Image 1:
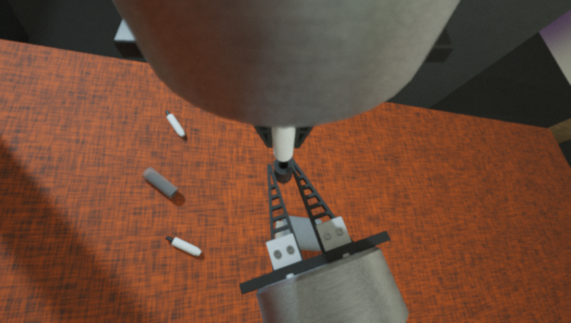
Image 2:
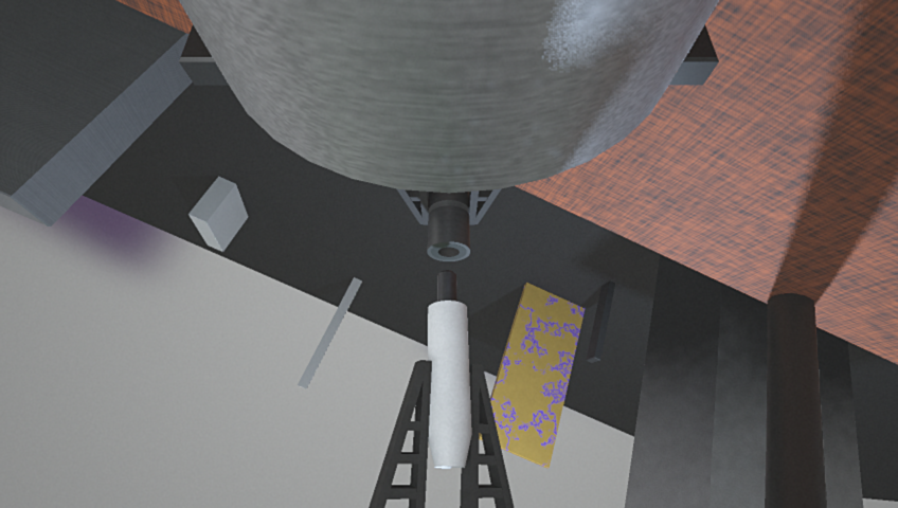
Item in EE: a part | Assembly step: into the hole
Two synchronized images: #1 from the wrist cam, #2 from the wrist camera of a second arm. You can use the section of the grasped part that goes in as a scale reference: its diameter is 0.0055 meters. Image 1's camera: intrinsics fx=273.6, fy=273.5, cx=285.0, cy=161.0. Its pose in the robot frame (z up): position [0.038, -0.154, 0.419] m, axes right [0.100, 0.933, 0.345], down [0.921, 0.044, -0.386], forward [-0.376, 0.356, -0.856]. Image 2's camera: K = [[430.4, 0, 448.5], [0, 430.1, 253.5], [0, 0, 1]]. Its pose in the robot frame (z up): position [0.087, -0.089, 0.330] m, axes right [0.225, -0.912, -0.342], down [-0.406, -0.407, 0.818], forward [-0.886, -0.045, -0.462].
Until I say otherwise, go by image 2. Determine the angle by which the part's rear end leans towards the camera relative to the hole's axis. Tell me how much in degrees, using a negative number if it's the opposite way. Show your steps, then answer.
If it were straight, the part would be seen about 65° from end-on
It's seen about 63° from end-on
Its rear end leans 65 - 63 = 2° towards the camera, so its tip points away from the camera
Final answer: 2

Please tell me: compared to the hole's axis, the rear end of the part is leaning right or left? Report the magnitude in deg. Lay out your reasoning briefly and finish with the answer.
Tip at [447, 273]
50 mm back along its center line: [449, 464]
If it were straight, that would be at [445, 464]
The difference has a component of 4.1 px right
At about 4.26 px/mm, that's 4.1 / 4.26 = 1.0 mm
Its rear end leans asin(1.0 / 50) = 1° that way, so its tip points left
Final answer: 1° right

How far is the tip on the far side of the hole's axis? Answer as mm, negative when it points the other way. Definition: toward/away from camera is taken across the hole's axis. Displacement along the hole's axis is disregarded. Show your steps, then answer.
Image 2: tip at [447, 273], hole at [448, 252]
Image 1: tip at [283, 158], hole at [283, 164]
Let g be the gap along the axis, d the offset away from image 2's camera, and s the offset to the right in image 2
s ≈ -0.5 mm
In image 2 it looks 6.1 mm out along the axis: 0.89 g + 0.46 d = 6.1
In image 1 it looks 3.7 mm out along the axis: 0.33 g + 0.89 d - 0.31 s = 3.7
Solving: g = 5.9 mm, d = 1.8 mm
Final answer: 1.8
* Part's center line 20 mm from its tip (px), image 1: [283, 147]
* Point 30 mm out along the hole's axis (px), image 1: [283, 145]
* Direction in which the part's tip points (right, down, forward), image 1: [-0.01, 0.30, 0.96]
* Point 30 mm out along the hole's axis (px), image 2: [448, 354]
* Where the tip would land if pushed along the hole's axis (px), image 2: [447, 254]
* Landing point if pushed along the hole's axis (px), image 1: [283, 161]
